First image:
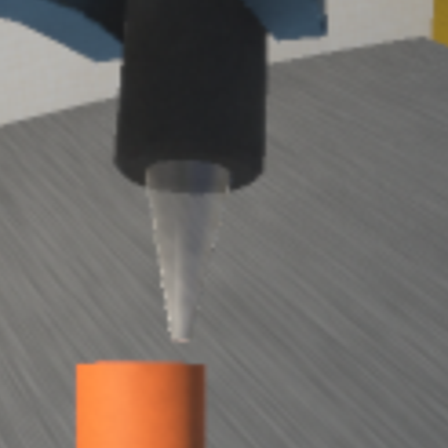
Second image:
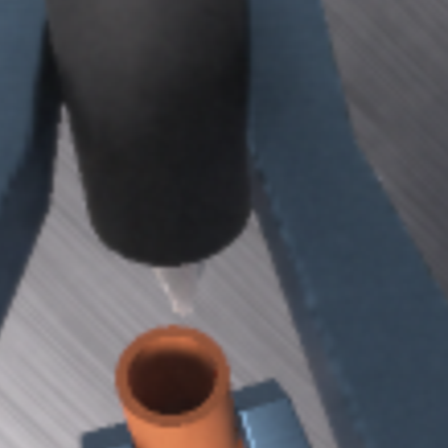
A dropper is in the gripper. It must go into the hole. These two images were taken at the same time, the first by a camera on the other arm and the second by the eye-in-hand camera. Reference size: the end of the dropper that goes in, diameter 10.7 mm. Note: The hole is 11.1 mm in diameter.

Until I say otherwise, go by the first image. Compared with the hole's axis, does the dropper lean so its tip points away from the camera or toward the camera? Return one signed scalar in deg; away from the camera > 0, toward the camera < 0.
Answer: -5

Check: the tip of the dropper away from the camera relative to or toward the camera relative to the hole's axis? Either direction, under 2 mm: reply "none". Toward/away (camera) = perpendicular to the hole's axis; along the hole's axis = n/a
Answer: away

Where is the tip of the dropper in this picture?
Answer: (180, 340)

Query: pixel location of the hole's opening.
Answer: (140, 364)

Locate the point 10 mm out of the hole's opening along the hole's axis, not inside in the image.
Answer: (140, 274)

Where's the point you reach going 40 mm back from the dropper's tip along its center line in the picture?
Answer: (196, 30)

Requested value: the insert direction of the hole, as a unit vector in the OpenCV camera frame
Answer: [0.00, 1.00, 0.01]

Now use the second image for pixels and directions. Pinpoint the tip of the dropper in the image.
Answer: (184, 308)

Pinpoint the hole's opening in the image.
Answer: (172, 375)

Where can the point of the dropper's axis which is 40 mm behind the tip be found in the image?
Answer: (154, 79)

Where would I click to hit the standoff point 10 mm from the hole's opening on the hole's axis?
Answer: (163, 339)

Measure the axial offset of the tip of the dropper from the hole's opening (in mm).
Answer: 3 mm

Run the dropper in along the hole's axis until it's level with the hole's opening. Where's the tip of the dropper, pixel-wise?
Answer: (186, 319)

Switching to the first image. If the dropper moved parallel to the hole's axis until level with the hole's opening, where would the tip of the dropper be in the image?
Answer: (180, 365)
